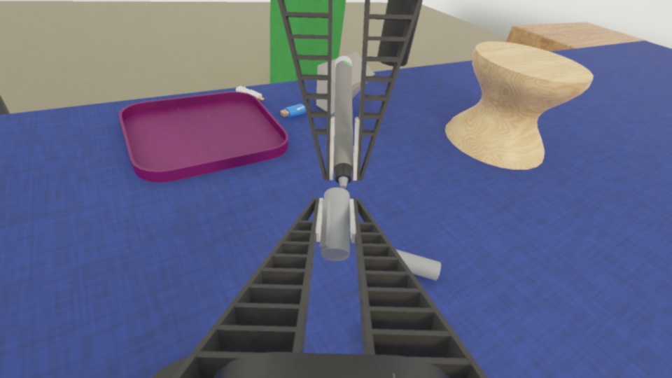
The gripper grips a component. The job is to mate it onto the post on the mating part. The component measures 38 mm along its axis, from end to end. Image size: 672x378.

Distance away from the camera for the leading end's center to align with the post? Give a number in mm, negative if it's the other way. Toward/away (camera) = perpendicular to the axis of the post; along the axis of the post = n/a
-1.4
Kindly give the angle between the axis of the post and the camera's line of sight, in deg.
55 deg
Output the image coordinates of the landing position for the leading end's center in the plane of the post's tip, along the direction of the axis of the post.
(337, 188)
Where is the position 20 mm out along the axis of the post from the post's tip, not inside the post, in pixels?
(343, 217)
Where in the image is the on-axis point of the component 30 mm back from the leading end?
(335, 241)
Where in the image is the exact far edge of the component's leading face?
(336, 201)
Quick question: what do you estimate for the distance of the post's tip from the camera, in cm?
19.9 cm
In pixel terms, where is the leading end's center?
(336, 194)
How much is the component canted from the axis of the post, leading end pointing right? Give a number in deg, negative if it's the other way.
0
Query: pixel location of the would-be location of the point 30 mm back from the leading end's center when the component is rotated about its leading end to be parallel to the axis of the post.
(336, 242)
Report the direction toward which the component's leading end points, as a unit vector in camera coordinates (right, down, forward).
[0.02, -0.80, 0.59]
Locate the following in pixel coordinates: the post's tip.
(343, 187)
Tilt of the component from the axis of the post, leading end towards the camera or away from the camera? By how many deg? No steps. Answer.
away, 2 deg
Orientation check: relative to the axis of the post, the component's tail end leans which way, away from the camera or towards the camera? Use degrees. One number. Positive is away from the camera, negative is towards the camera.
-2
